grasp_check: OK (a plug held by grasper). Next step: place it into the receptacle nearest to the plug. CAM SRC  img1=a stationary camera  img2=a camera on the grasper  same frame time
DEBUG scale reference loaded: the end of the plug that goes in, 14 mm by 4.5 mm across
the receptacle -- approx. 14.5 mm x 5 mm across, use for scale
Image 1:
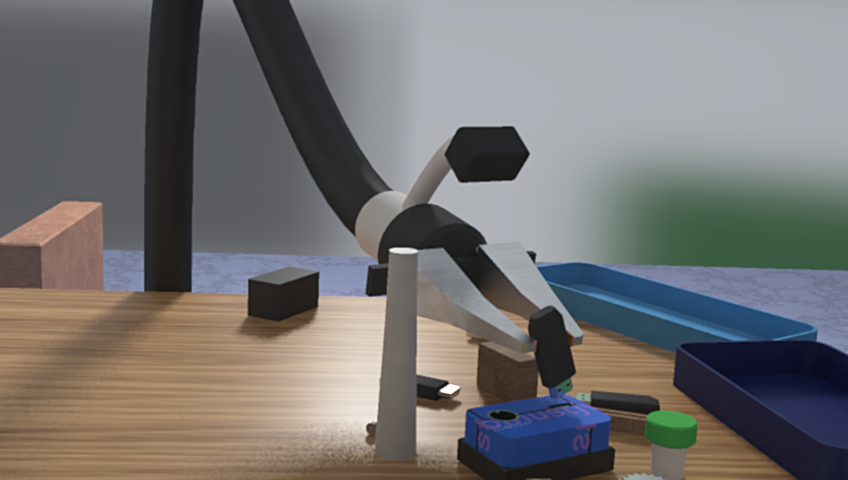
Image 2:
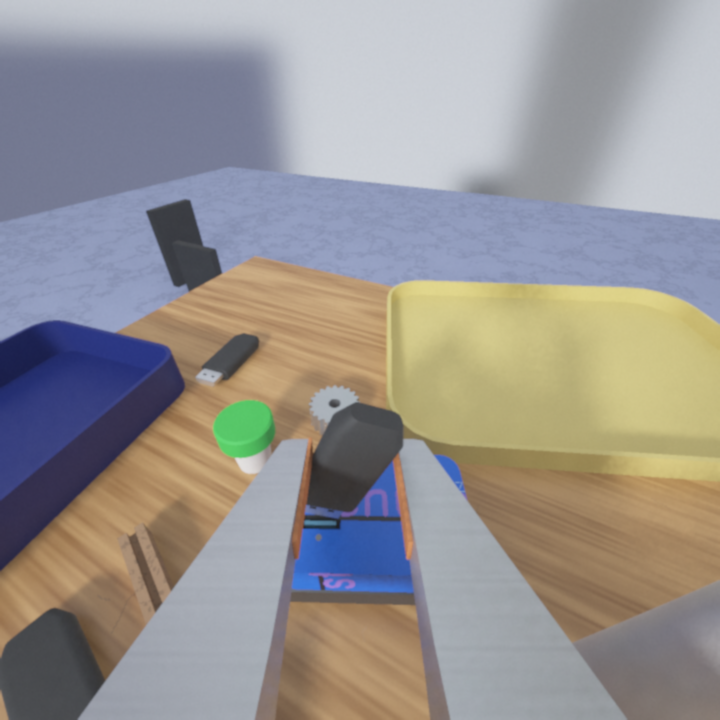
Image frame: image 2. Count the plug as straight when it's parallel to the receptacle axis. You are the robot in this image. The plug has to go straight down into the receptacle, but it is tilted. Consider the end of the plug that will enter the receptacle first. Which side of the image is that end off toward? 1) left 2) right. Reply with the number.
1
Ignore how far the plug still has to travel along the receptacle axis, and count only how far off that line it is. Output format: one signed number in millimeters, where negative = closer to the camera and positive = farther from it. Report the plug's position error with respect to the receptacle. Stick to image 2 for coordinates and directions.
0.9
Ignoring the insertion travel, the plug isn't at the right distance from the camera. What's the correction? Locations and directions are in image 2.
Bring it closer to the camera.
